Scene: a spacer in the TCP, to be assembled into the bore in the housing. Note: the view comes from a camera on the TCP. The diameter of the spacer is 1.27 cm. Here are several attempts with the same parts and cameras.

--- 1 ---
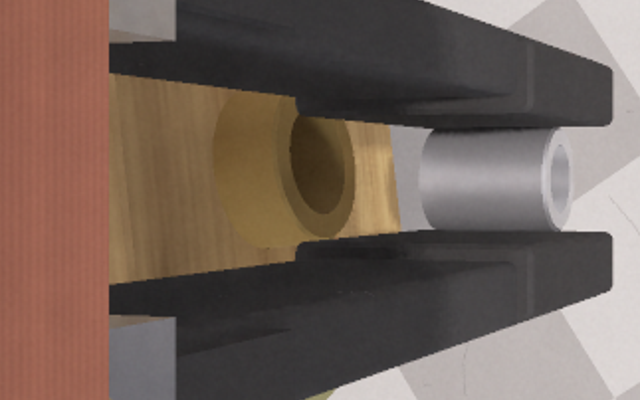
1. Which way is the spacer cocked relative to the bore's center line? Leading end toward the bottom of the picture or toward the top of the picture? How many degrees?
up, 7°
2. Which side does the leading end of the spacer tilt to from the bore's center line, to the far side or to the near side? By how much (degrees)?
near side, 1°
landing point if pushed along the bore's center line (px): (358, 189)

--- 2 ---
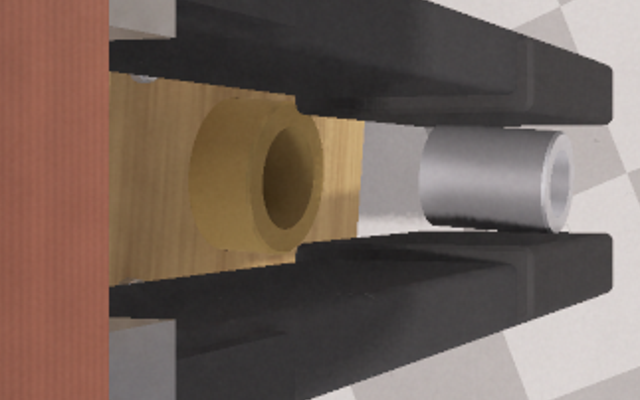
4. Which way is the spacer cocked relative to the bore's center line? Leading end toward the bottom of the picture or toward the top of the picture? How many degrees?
0°
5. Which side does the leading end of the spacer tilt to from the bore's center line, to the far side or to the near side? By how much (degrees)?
0°
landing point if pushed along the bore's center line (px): (303, 164)
